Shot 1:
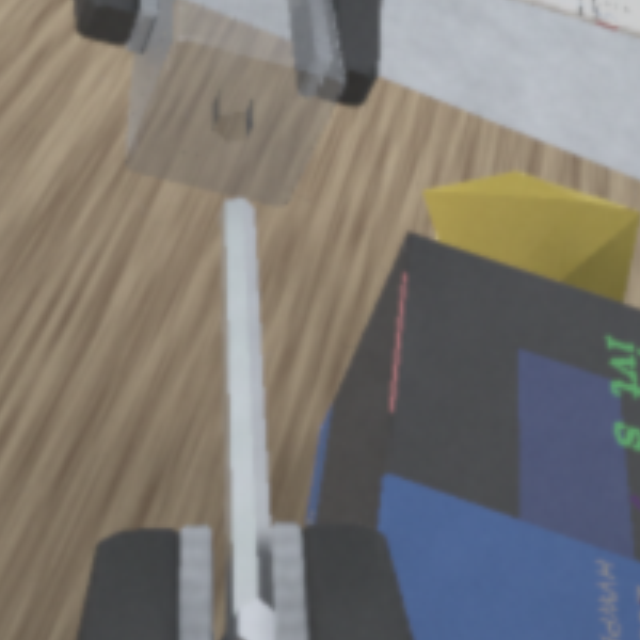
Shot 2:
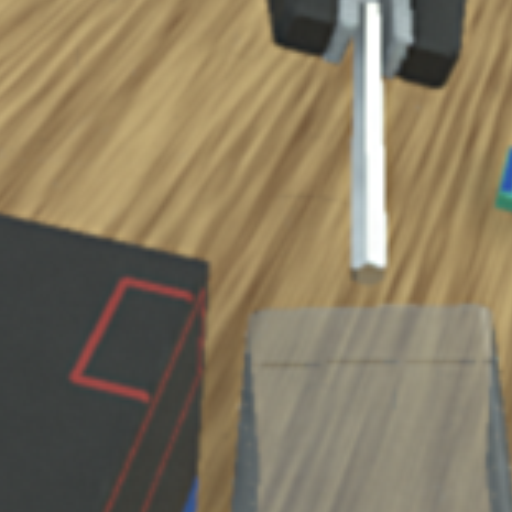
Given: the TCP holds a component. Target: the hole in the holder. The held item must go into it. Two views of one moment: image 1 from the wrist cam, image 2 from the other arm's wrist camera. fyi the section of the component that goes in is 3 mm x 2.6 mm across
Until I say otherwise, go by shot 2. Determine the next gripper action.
It's lined up and straight, so guide it straight in.
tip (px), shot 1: (236, 208)
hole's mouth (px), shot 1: (233, 126)
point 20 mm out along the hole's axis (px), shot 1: (240, 300)
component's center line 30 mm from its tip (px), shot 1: (248, 559)
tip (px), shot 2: (368, 274)
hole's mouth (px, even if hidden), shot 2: (371, 387)
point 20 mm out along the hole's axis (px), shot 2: (368, 180)
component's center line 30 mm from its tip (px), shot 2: (366, 34)
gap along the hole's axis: 10 mm
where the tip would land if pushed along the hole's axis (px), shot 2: (370, 388)
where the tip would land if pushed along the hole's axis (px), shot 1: (233, 128)

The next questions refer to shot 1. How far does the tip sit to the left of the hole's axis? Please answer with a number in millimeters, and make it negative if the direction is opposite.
0
